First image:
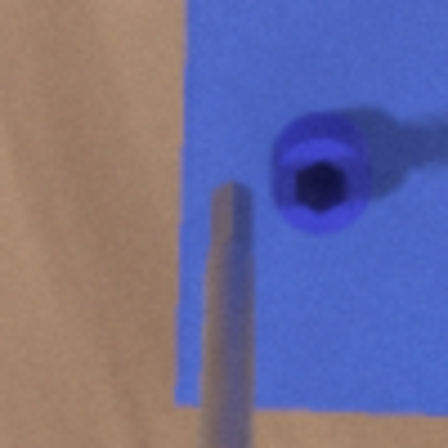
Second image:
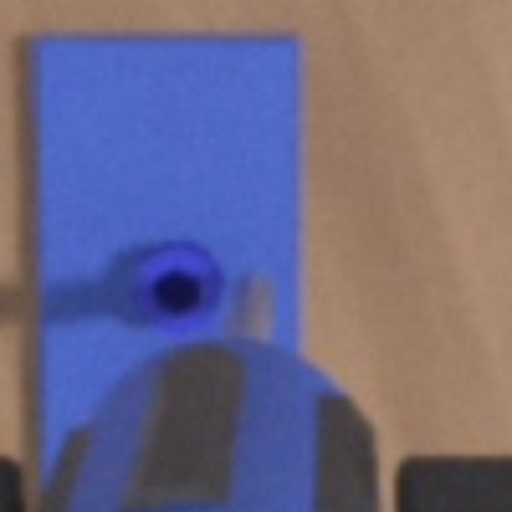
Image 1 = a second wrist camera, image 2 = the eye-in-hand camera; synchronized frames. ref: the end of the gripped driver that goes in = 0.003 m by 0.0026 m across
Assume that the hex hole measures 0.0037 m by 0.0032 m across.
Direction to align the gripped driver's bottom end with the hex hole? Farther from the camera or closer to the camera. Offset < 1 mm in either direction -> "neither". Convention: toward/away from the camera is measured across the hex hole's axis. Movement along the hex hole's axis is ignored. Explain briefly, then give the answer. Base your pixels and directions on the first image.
Tip at [232, 200], hex hole at [321, 187]
Gap along the axis ≈ 1.5 mm
Pushed straight in, it lands at [233, 190]
Its miss has a component of 4.6 px farther from the camera
Scale that way ≈ 15.33 px/mm
Offset = 4.6 / 15.33 = 0.3 mm
=> neither
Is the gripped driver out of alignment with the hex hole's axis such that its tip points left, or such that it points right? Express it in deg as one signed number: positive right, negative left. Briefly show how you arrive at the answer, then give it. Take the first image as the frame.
Tip at [232, 200]
30 mm back along its center line: [226, 417]
If it were straight, that would be at [222, 418]
The difference has a component of 4.0 px right
At about 18.52 px/mm, that's 4.0 / 18.52 = 0.2 mm
Its tail end leans asin(0.2 / 30) = 0° that way
=> 0
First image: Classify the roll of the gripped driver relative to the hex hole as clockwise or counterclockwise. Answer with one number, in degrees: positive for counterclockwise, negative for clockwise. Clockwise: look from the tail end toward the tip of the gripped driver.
0
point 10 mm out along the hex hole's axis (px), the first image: [322, 252]
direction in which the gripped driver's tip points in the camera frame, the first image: [0.03, -0.58, 0.81]
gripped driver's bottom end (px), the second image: [252, 289]
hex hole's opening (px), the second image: [177, 292]
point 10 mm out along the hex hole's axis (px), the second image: [171, 315]
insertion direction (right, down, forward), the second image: [0.00, -0.24, 0.97]
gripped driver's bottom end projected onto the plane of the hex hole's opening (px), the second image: [253, 286]
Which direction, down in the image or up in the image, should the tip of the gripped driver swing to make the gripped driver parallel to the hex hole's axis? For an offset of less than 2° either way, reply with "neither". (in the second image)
neither
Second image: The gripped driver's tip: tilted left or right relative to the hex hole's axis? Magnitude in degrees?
0°
